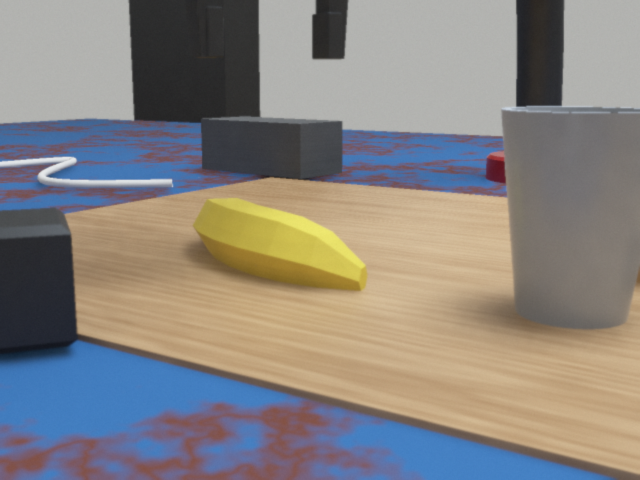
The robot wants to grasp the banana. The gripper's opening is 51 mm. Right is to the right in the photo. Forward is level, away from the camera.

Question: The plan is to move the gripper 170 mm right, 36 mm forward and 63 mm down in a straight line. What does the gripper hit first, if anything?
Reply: Nothing
